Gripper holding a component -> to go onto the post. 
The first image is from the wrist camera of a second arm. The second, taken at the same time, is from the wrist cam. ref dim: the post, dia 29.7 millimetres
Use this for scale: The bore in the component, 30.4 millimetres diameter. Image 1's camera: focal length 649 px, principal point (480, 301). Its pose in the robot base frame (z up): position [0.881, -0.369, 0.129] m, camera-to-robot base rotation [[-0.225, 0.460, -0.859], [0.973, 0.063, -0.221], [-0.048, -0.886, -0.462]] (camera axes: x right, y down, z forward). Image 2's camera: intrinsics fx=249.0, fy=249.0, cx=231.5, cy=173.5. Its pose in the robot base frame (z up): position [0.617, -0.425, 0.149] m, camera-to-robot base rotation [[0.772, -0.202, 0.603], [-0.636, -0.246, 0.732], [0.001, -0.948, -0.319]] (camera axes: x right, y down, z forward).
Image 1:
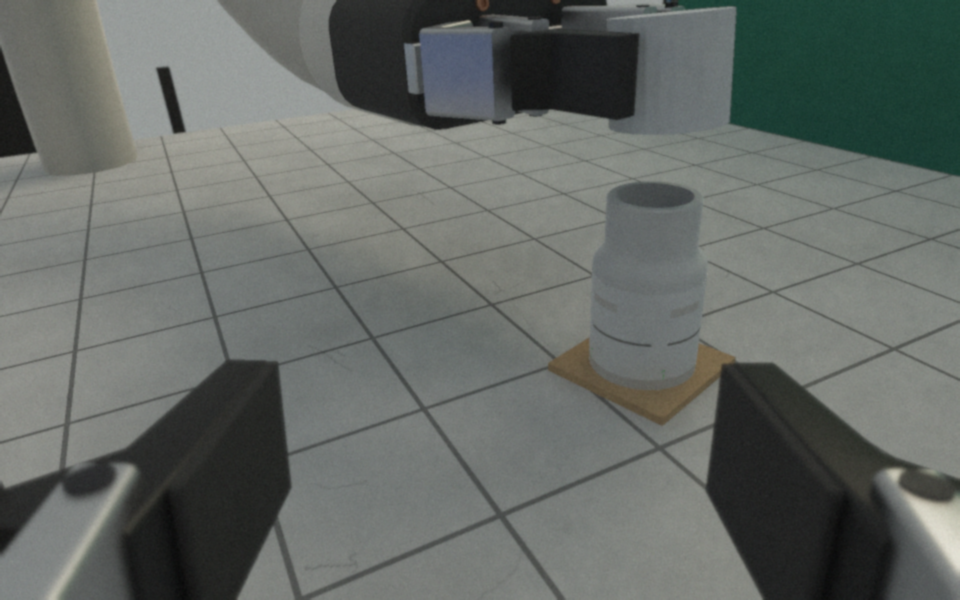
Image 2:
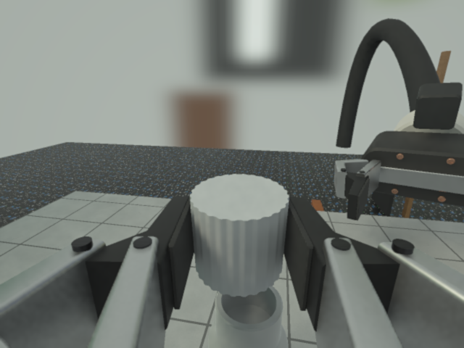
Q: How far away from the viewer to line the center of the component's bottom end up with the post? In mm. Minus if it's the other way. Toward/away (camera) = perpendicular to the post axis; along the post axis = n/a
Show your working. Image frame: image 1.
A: Image 1: leading end at (667, 124), post at (654, 194)
Image 2: leading end at (238, 260), post at (248, 299)
Let g be the gap along the axis, d the offset away from image 1's camera, and s the offset to the right in image 1
s ≈ 2.2 mm
In image 1 it looks 21.4 mm out along the axis: 0.95 g + 0.31 d = 21.4
In image 2 it looks -4.5 mm across the axis (right is positive): -0.74 d - 0.67 s = -4.5
Solving: g = 21.2 mm, d = 4.1 mm
So: -4.1
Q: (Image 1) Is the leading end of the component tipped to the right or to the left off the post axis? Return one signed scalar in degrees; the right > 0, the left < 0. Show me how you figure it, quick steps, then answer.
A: Leading end at (667, 124)
30 mm back along its center line: (669, 16)
If it were straight, that would be at (676, 16)
The difference has a component of 6.6 px to the left
At about 3.65 px/mm, that's 6.6 / 3.65 = 1.8 mm
Its upper end leans asin(1.8 / 30) = 3° that way, so its leading end points to the right
So: 3
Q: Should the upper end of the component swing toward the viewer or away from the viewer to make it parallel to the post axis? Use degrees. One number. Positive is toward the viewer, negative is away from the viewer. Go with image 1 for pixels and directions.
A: 3
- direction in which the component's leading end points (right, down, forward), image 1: [0.09, 0.91, 0.40]
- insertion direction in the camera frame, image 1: [0.05, 0.89, 0.46]
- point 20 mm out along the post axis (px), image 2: (249, 261)
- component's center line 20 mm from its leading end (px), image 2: (238, 219)
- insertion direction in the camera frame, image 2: [0.00, 0.95, 0.32]
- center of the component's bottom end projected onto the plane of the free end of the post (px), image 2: (238, 301)
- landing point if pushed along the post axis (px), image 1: (661, 191)
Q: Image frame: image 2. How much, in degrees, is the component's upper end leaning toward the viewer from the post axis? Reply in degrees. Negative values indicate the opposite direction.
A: 5
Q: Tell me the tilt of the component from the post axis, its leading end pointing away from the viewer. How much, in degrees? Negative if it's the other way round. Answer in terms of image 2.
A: 5
